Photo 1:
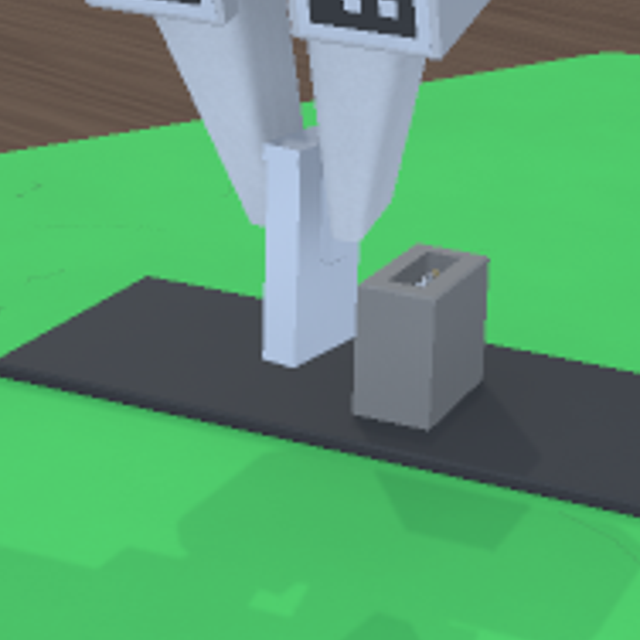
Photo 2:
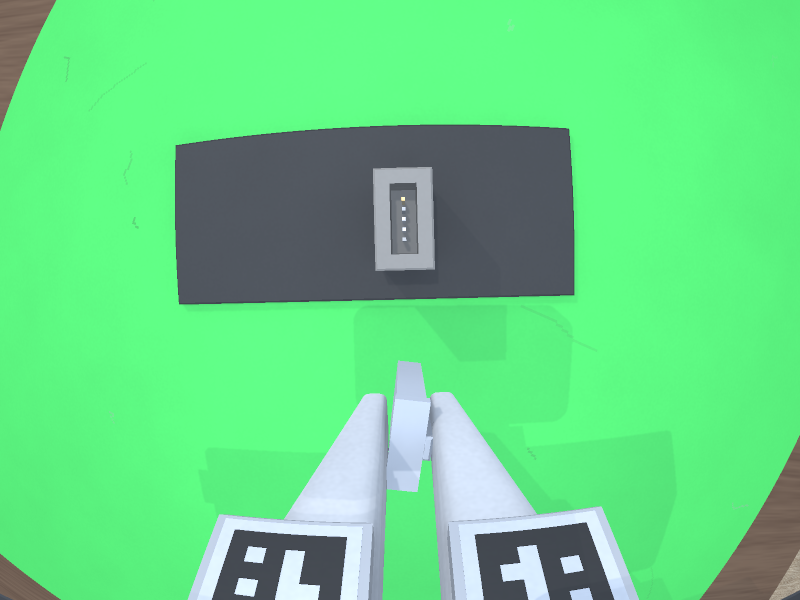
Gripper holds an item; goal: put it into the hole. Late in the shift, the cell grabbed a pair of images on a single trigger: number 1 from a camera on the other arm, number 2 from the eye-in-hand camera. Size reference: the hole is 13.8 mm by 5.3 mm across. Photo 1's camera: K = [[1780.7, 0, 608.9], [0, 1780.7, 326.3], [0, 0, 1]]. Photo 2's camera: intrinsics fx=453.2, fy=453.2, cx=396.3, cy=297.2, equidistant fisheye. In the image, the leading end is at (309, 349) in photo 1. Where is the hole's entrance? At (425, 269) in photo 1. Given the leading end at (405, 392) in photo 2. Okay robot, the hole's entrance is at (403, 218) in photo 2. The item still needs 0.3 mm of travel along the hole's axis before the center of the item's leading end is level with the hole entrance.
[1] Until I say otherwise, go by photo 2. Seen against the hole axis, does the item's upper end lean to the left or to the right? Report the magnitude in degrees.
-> 0.3° right
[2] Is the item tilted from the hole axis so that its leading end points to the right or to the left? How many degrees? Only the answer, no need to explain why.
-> 0.3° left
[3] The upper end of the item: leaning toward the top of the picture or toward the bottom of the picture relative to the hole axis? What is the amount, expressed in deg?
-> 0.9° up
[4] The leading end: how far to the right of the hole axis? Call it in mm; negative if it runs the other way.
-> 0
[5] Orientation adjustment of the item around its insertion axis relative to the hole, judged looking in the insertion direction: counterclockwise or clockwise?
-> counterclockwise
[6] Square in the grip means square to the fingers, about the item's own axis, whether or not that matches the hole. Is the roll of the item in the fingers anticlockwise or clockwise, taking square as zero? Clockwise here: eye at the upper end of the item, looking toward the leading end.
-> Clockwise
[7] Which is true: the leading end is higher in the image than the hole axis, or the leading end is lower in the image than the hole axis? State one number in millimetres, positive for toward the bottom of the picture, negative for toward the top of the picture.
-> 34
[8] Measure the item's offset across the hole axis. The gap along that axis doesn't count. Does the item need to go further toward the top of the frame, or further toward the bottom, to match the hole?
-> Further toward the top
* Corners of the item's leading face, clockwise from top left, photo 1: (262, 360), (324, 330), (354, 338), (294, 369)
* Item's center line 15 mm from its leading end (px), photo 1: (313, 232)
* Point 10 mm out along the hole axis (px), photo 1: (428, 200)
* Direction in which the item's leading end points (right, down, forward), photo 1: [-0.09, 0.93, 0.35]
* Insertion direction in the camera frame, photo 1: [-0.08, 0.93, 0.36]
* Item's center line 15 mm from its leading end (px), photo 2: (406, 418)
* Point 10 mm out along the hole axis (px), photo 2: (403, 214)
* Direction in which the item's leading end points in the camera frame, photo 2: [0.01, -0.09, 1.00]
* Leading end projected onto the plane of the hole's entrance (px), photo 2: (405, 392)
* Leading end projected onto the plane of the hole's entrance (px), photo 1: (309, 351)
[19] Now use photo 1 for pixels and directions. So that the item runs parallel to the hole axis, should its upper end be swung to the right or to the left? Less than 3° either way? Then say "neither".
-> neither
